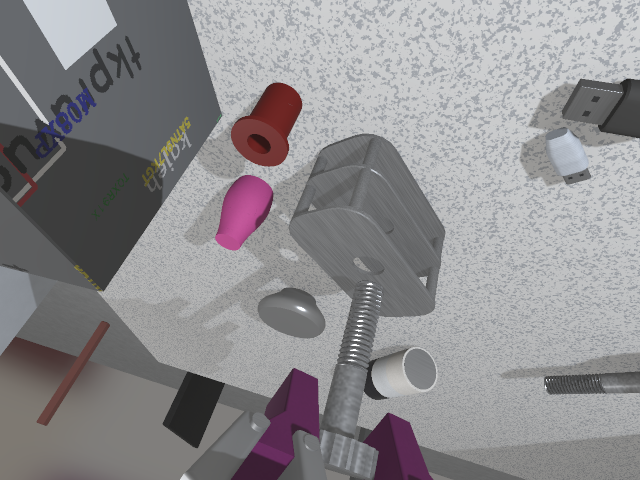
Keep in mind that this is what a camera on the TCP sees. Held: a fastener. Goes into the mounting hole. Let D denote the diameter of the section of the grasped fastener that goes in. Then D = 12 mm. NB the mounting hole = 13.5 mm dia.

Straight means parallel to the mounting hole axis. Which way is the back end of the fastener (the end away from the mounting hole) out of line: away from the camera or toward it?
Away from the camera
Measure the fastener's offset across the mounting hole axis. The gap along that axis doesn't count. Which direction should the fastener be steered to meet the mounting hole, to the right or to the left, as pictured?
It should be steered to the left.
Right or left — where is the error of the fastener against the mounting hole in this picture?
Right
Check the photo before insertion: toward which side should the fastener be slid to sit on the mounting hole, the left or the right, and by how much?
The left, 2.9 mm
